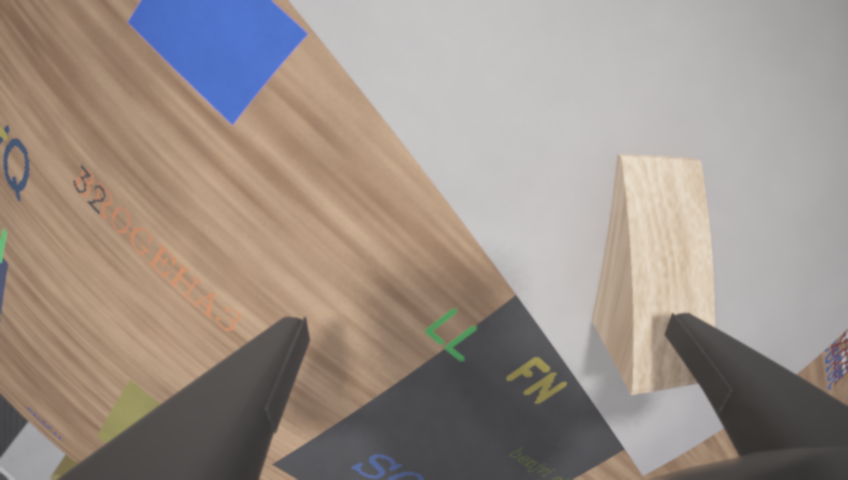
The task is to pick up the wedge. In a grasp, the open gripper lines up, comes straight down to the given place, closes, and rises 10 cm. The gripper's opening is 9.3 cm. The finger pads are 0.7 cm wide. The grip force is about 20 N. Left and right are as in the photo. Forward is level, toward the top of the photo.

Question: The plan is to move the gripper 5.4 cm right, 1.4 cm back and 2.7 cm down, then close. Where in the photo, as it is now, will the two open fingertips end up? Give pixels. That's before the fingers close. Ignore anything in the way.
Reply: (508, 317) and (738, 305)

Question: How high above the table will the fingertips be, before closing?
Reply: 1.0 cm

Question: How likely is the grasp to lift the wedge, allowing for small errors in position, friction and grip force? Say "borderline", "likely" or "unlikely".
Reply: likely
